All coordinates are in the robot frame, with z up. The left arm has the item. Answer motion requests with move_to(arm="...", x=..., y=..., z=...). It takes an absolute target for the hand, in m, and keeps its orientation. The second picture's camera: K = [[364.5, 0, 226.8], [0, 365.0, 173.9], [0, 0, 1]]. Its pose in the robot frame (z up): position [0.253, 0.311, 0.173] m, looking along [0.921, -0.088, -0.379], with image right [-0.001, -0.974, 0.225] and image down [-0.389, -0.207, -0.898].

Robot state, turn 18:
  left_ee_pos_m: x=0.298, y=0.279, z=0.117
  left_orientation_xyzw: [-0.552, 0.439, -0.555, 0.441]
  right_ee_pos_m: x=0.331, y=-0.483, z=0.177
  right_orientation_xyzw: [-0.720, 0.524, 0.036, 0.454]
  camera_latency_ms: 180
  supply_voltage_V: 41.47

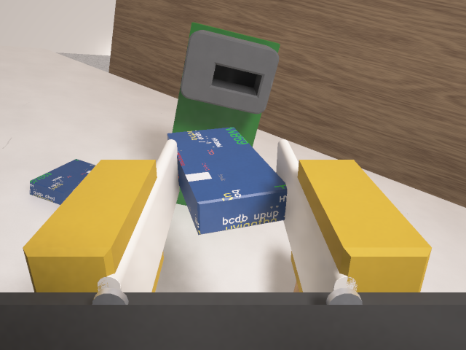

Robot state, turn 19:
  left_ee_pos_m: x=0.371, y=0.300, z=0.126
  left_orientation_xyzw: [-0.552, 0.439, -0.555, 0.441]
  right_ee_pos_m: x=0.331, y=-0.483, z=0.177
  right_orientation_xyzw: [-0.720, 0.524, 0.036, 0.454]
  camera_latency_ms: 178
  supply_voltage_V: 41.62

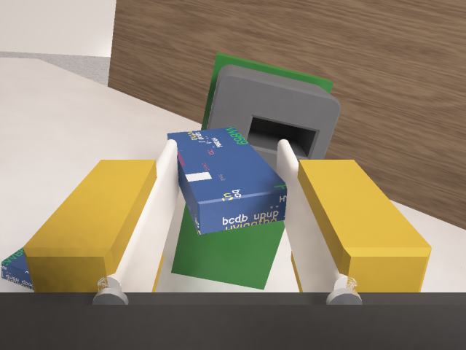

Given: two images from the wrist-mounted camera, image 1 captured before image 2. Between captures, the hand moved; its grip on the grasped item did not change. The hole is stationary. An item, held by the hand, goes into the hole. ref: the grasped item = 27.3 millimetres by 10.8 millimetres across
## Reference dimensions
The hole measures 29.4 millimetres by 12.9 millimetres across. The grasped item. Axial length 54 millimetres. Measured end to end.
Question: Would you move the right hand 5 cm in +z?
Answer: move_to(arm="right", x=0.331, y=-0.483, z=0.227)
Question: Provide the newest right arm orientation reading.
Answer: [-0.720, 0.524, 0.036, 0.454]
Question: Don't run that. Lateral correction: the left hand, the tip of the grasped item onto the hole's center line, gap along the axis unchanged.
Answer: move_to(arm="left", x=0.371, y=0.265, z=0.131)
